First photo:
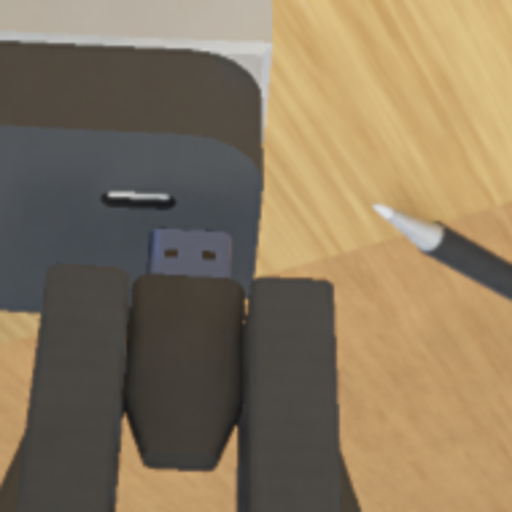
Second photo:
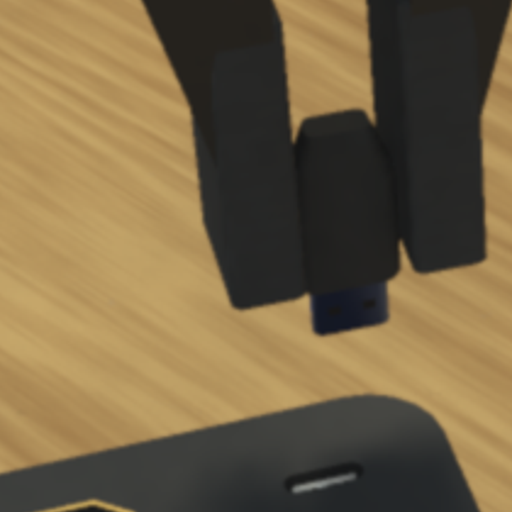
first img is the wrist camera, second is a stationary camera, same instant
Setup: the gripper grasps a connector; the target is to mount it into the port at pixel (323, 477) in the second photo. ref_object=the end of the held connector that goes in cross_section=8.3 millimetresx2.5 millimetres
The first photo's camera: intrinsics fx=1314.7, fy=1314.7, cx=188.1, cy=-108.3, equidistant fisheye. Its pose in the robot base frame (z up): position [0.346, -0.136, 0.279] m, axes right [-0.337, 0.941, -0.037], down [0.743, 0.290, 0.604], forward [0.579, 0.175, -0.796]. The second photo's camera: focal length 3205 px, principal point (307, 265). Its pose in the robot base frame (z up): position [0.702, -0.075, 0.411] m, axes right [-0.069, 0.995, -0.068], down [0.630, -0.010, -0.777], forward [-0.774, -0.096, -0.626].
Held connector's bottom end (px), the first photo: (190, 235)
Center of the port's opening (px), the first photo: (138, 201)
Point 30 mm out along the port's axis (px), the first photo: (119, 432)
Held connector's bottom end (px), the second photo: (350, 324)
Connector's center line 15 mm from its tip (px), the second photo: (342, 211)
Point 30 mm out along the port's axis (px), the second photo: (304, 252)
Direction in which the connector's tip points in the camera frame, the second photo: [0.07, 0.78, 0.63]
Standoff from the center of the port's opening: 12 mm
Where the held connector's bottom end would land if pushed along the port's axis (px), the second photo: (357, 409)
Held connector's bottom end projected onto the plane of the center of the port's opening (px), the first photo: (194, 150)
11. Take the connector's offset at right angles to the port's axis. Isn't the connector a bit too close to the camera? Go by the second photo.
No
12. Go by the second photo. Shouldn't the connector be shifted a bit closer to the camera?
Yes
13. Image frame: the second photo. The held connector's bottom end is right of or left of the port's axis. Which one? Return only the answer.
Right
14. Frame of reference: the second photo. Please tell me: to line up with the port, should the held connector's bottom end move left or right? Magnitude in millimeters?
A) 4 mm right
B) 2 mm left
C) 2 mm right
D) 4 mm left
D
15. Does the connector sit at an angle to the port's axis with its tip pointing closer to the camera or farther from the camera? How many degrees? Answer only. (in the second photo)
0.0°
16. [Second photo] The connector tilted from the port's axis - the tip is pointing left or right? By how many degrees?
0.0°
